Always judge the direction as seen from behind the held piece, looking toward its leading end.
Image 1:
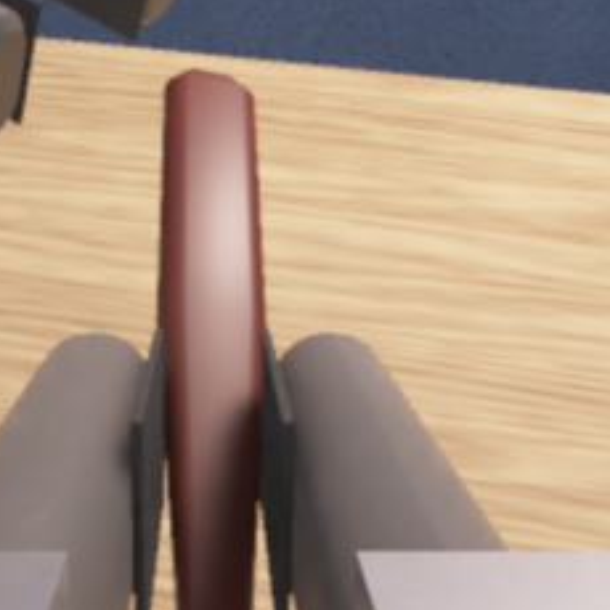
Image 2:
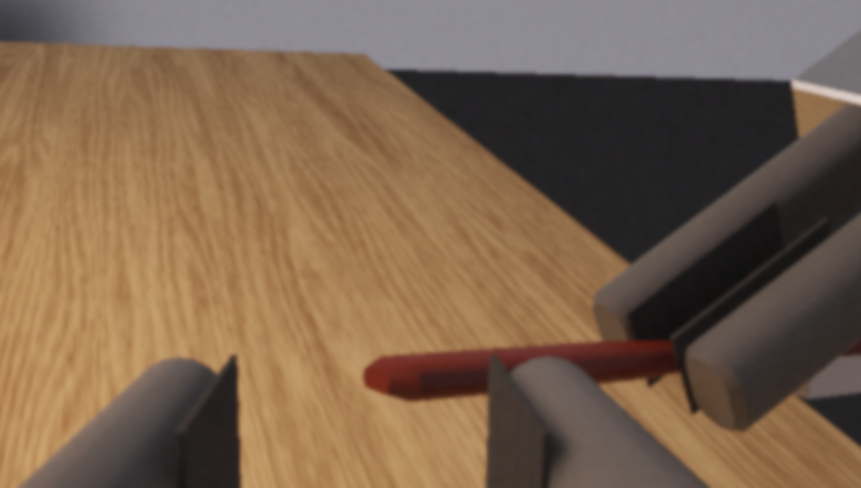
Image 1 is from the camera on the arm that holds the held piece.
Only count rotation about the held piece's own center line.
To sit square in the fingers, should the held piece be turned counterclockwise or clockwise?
counterclockwise
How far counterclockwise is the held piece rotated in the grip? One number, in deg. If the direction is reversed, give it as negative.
-15
